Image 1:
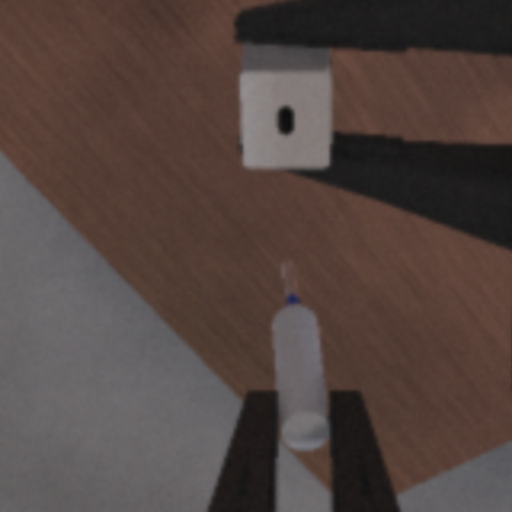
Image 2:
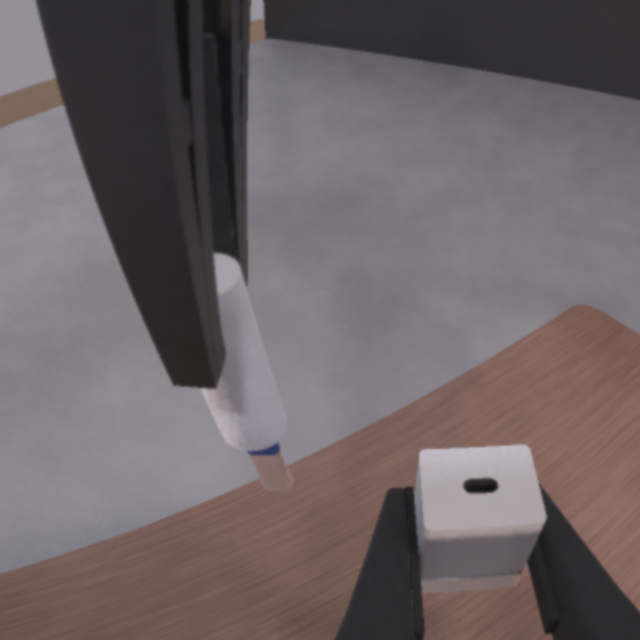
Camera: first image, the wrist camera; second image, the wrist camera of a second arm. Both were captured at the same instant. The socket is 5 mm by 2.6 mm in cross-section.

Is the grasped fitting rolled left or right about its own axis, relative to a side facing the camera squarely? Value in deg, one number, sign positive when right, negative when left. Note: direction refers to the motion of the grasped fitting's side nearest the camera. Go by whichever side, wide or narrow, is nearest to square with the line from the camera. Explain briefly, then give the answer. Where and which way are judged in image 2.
Across its tip, its midline runs from x=264, y=485 to x=294, y=485
Square to the camera, that would run from x=264, y=490 to x=293, y=480
So it's rolled about 24° left
Answer: -24
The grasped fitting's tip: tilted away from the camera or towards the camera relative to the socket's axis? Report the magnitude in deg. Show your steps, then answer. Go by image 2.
Tip at x=279, y=485
20 mm back along its center line: x=245, y=403
If it were straight, that would be at x=263, y=395
The difference has a component of 9.5 px towards the camera
At about 6.08 px/mm, that's 9.5 / 6.08 = 1.6 mm
Its tail end leans asin(1.6 / 20) = 5° that way, so its tip points away from the camera
Answer: 5° away
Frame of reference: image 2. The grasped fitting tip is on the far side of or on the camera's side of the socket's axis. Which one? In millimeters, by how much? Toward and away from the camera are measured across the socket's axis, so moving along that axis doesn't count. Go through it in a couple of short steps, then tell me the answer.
Image 2: tip at x=279, y=485, socket at x=480, y=485
Image 1: tip at x=289, y=269, socket at x=286, y=120
Let g be the gap along the axis, d the offset away from image 2's camera, and s the offset to the right in image 2
s ≈ -29.1 mm
In image 2 it looks -7.5 mm out along the axis: 0.57 g + 0.79 d + 0.23 s = -7.5
In image 1 it looks 1.4 mm across the axis (right is positive): -1.0 d = 1.4
Solving: g = 0.5 mm, d = -1.4 mm
Answer: 1.4 mm to the camera's side
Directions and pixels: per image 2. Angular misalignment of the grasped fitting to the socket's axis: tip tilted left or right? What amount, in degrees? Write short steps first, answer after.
Tip at x=279, y=485
20 mm back along its center line: x=245, y=403
If it were straight, that would be at x=263, y=395
The difference has a component of 16.5 px left
At about 8.06 px/mm, that's 16.5 / 8.06 = 2.0 mm
Its tail end leans asin(2.0 / 20) = 6° that way, so its tip points right
Answer: 6° right
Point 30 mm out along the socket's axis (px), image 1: x=283, y=210
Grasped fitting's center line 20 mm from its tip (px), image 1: x=296, y=343
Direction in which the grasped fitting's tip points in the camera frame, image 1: [-0.07, -0.68, 0.73]
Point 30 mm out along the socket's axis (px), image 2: x=514, y=337
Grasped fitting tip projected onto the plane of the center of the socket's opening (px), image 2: x=279, y=487
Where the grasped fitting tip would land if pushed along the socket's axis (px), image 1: x=289, y=267
